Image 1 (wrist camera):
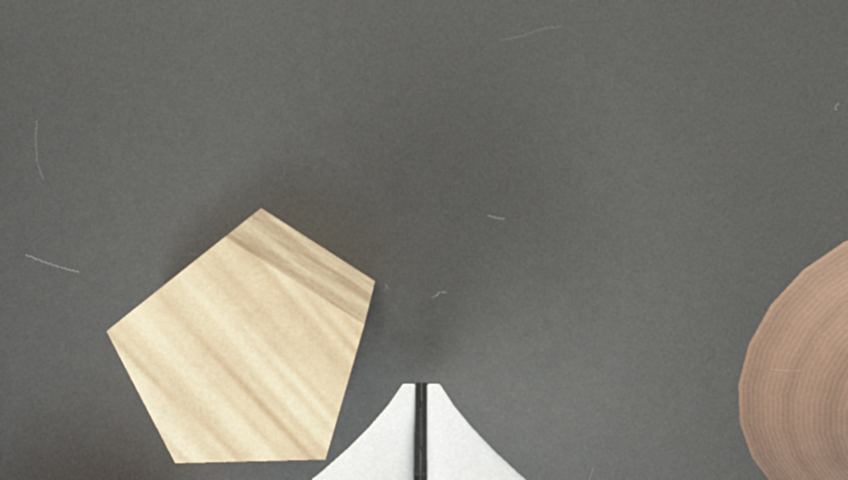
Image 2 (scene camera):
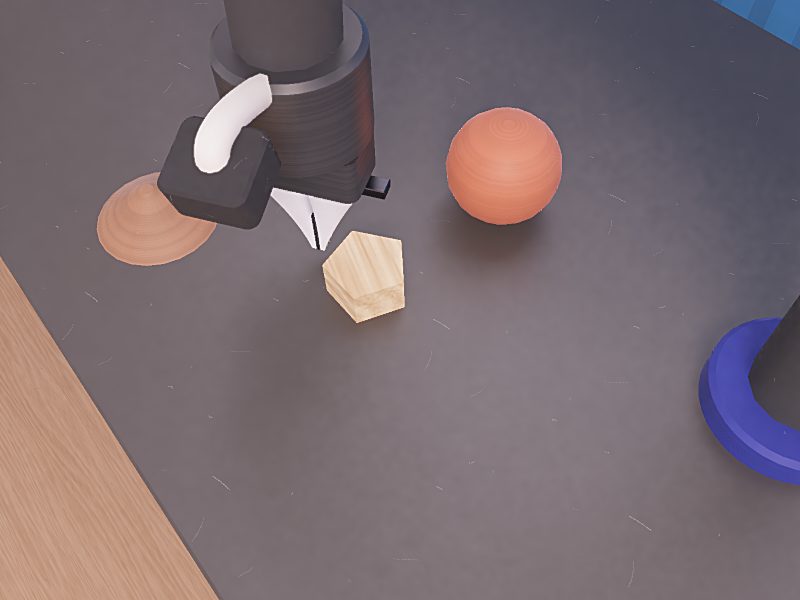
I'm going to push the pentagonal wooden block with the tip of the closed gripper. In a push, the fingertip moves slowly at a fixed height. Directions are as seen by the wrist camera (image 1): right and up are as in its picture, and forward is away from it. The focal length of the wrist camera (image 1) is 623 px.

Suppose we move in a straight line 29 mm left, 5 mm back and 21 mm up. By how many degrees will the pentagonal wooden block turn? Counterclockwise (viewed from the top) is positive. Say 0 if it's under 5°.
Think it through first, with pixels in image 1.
The push goes from (421, 405) to (282, 310).
In image 1, it goes mostly left.
The center of mass is at (257, 339).
The push's line passes above the center of mass.
Pushing left, above the center of mass, turns it counterclockwise.
Answer: 22
